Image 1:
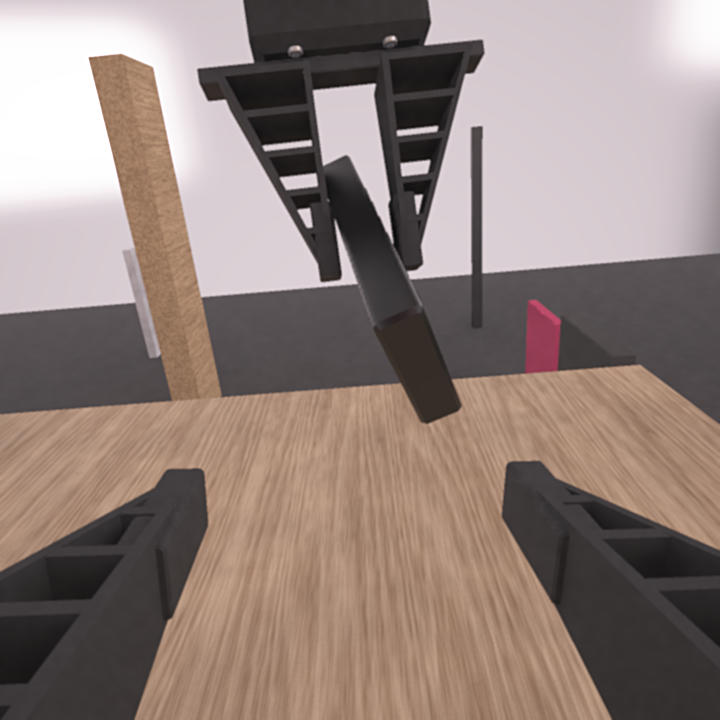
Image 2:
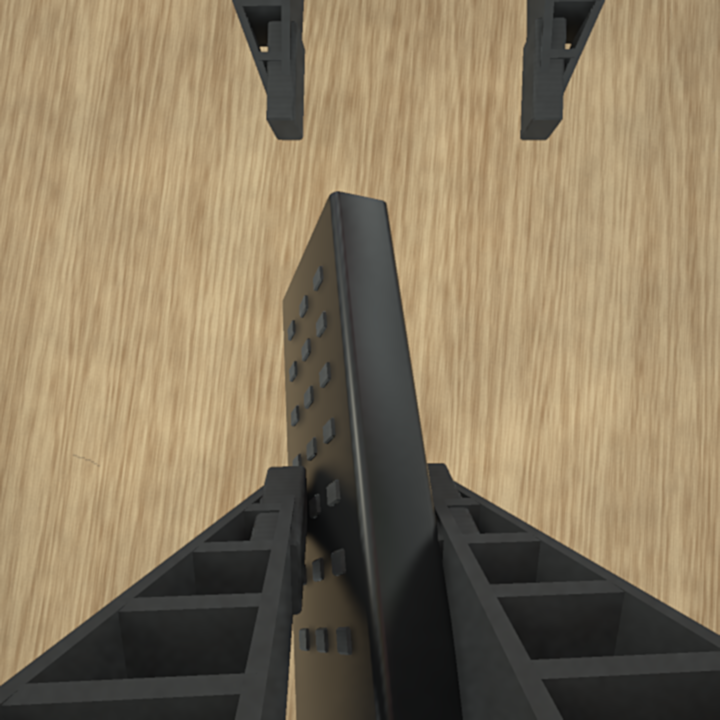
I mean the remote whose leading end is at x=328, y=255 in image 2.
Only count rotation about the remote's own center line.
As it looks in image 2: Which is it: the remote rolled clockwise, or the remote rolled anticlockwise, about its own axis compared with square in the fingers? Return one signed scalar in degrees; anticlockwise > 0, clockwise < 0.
-18
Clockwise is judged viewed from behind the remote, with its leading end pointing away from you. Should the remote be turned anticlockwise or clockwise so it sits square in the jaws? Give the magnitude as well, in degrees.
18° anticlockwise
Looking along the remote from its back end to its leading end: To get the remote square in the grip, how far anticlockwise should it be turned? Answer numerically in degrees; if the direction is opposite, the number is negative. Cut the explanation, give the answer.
18
